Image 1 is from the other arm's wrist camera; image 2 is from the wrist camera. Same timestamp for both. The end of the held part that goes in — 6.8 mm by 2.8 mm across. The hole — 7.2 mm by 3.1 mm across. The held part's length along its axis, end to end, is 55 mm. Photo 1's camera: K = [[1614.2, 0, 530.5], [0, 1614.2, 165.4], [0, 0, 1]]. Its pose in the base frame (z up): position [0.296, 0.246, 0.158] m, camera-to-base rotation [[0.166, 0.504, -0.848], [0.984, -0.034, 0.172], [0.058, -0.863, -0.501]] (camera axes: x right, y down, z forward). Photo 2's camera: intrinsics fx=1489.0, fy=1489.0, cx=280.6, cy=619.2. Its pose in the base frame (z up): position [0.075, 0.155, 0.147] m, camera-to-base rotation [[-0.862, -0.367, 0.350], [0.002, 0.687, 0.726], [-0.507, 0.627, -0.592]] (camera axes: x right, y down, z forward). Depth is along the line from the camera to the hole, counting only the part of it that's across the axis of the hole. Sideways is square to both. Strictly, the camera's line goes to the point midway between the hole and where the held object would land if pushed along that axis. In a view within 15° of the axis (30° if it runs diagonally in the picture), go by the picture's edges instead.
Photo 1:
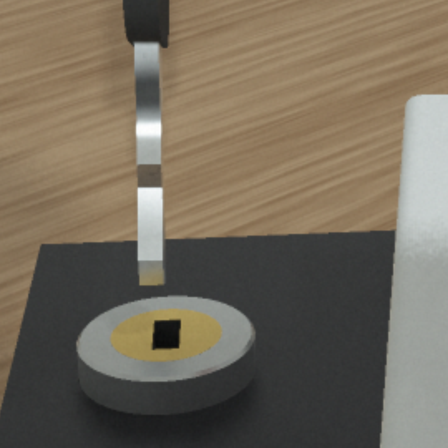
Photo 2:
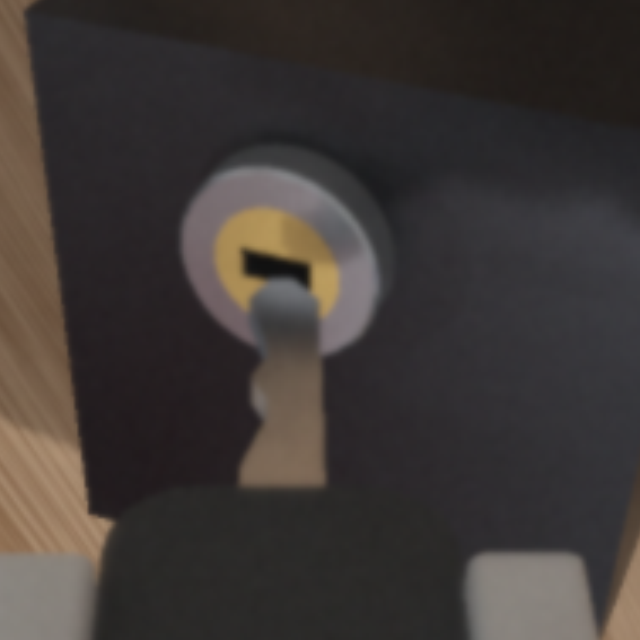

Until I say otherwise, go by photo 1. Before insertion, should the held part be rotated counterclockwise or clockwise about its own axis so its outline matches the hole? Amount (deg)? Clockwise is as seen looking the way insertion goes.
0°

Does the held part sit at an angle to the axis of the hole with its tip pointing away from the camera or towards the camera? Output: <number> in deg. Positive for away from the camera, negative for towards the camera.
-23

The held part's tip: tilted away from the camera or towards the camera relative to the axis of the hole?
Towards

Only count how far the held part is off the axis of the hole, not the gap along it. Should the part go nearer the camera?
Yes

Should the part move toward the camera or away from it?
toward
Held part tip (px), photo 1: [152, 284]
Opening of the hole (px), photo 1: [166, 334]
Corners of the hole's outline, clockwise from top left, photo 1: [154, 320], [180, 319], [179, 348], [151, 350]
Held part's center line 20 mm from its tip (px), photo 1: [149, 114]
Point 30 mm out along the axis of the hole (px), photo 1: [152, 95]
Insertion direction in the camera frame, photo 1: [-0.04, 0.92, 0.38]
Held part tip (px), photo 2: [281, 292]
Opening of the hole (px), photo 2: [276, 269]
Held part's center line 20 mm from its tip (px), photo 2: [281, 434]
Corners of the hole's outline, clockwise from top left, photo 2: [241, 246], [311, 263], [311, 291], [242, 275]
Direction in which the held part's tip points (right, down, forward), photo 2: [0.00, -0.74, 0.68]
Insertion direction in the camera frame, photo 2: [0.39, -0.67, 0.63]
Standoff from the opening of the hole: 5.3 mm
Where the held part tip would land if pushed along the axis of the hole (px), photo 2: [302, 262]
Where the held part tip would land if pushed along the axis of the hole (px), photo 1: [154, 324]
